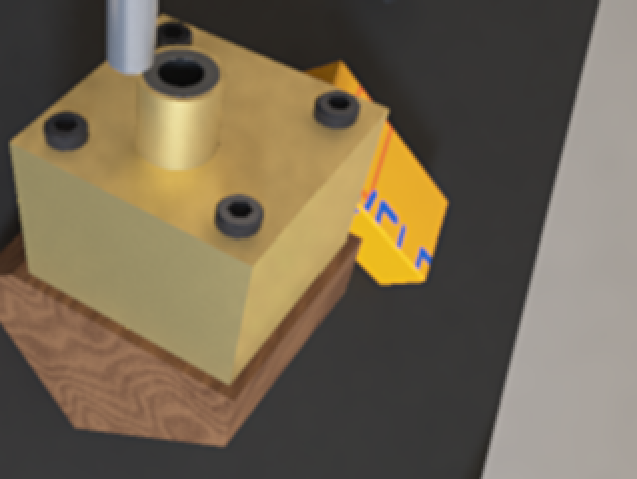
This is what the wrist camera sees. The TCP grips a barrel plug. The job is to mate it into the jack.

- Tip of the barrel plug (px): [130, 64]
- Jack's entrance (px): [181, 73]
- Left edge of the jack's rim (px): [157, 72]
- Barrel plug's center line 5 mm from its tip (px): [131, 22]
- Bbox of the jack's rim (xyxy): [157, 58, 205, 88]
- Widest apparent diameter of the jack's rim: 48 px
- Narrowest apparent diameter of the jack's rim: 30 px
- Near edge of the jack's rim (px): [181, 88]
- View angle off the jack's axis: 56°
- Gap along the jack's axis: 5.2 mm
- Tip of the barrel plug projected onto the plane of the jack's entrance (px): [130, 105]
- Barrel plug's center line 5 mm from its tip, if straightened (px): [130, 21]

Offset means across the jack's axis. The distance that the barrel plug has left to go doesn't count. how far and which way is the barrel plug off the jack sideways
6.1 mm left

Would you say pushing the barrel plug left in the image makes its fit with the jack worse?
Yes

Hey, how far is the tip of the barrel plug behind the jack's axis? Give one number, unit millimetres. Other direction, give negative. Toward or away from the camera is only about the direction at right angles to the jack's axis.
-6.5

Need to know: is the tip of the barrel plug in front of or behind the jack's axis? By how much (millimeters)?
In front, 6.5 mm
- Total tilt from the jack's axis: 2°
